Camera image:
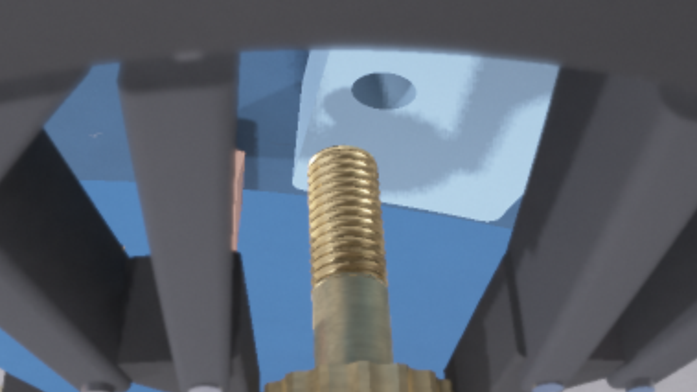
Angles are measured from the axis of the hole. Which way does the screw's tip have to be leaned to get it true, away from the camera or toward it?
Toward
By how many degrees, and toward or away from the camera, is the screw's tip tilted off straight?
8 degrees, away from the camera.
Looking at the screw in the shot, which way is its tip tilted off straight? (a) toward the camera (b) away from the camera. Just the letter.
b
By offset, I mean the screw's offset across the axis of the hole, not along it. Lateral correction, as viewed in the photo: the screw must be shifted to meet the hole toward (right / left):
Right
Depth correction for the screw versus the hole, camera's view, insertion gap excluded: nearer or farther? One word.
farther
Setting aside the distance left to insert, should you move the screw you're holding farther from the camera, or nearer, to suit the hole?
Farther
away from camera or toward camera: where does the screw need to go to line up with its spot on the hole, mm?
away from camera, 8 mm
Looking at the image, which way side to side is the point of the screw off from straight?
Left
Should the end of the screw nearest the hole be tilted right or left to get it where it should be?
right
